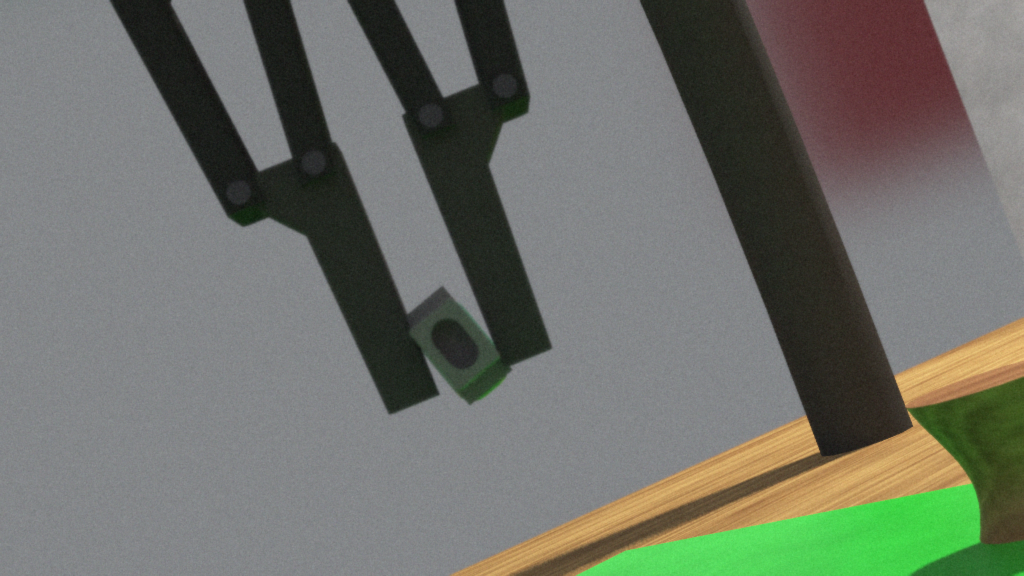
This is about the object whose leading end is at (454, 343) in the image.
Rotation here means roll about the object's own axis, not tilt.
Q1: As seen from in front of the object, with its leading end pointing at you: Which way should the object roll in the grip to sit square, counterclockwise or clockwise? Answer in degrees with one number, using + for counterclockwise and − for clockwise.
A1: -18

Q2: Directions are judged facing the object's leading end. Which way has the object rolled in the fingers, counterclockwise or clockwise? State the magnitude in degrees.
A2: 18° counterclockwise

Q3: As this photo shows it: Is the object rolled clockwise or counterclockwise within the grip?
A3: counterclockwise

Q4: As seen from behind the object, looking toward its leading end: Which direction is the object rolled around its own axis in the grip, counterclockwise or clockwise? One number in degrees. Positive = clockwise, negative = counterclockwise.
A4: 18
